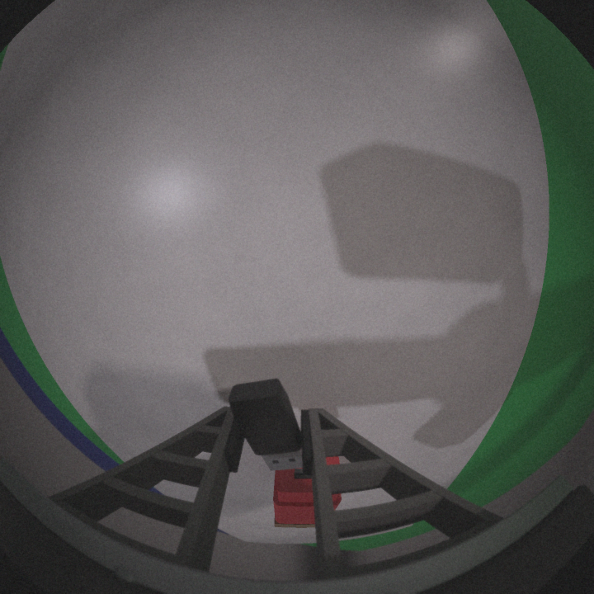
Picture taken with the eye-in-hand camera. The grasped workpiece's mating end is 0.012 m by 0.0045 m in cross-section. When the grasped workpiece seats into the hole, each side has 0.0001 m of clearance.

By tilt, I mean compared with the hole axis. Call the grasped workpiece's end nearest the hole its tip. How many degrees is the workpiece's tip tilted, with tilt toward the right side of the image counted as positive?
16°

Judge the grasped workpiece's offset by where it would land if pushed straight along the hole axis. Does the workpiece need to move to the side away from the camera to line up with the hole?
Yes

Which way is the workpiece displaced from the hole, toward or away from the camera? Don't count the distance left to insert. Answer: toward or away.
toward

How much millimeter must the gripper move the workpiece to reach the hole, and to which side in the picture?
8 mm to the right

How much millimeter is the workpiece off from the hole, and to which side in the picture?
8 mm to the left

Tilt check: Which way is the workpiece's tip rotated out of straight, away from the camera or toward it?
The tip is rotated 3° toward the camera.
